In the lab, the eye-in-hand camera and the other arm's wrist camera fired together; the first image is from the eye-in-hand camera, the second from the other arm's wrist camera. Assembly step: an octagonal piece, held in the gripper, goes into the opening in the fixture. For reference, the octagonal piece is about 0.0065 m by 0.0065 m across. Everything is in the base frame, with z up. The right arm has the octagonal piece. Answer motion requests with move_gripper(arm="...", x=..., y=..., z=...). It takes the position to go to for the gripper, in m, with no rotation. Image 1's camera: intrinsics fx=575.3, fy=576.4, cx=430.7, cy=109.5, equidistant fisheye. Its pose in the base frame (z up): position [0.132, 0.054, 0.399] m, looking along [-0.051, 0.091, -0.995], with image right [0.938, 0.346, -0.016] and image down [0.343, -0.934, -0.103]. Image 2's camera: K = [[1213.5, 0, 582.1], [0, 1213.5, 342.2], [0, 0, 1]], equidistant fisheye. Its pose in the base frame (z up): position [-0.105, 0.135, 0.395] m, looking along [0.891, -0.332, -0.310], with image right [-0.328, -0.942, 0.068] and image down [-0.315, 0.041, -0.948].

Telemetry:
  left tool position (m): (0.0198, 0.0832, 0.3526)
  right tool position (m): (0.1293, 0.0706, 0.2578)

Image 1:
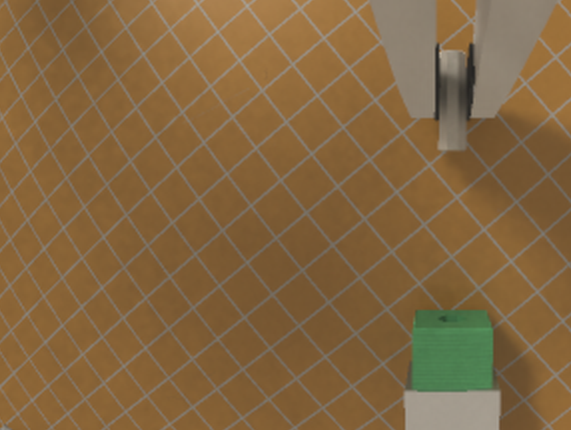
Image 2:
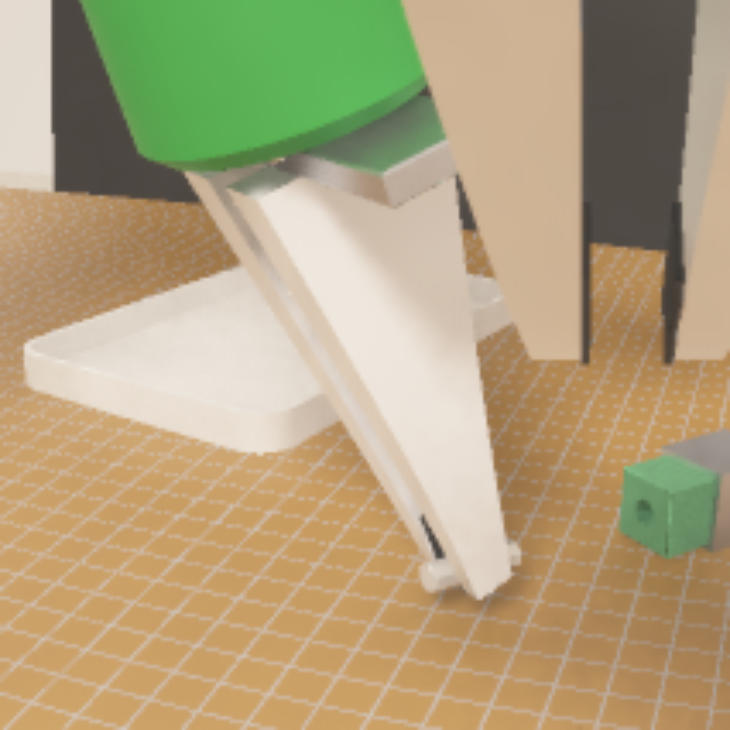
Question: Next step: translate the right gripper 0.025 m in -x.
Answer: move_gripper(arm="right", x=0.1043, y=0.0706, z=0.2578)
